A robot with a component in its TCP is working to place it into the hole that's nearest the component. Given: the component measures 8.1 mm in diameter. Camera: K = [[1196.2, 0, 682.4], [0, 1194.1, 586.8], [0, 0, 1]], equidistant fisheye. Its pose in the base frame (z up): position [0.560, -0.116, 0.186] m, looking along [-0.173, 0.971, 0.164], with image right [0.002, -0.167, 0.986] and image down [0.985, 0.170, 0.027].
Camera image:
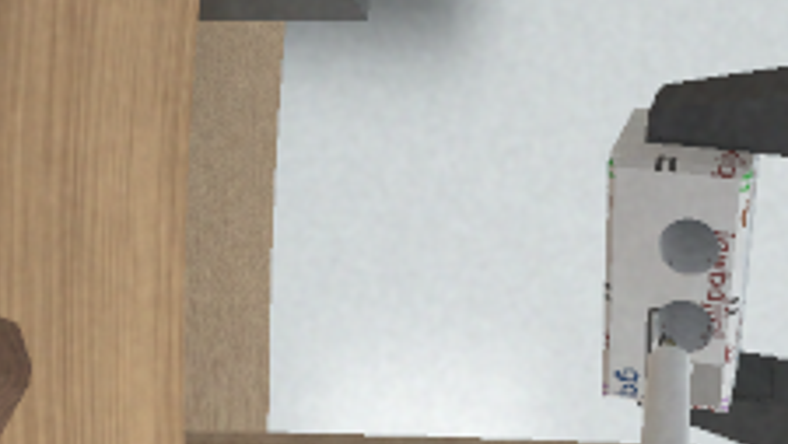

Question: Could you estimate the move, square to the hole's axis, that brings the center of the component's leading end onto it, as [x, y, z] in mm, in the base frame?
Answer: [0.1, -0.6, 2.0]
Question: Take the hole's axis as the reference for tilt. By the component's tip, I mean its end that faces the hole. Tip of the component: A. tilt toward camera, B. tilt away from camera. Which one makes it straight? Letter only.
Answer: A
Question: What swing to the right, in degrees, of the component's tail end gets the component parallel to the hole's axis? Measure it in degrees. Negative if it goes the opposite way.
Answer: -7
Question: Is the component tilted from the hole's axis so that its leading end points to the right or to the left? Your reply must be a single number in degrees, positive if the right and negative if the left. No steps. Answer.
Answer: -7
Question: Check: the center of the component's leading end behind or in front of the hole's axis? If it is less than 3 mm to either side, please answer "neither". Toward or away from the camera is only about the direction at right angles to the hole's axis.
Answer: neither
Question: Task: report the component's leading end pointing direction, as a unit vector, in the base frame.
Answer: [-0.77, 0.62, 0.12]
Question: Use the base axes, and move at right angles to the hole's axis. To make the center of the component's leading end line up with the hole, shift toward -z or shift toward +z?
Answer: +z
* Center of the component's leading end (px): [669, 338]
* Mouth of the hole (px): [683, 326]
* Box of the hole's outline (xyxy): [654, 300, 714, 352]
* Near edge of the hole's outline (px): [691, 301]
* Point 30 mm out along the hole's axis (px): [660, 411]
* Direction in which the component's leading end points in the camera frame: [0.01, -0.65, 0.76]
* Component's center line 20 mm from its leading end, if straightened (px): [653, 394]
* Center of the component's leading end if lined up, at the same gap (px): [680, 338]
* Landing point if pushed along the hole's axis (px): [673, 326]
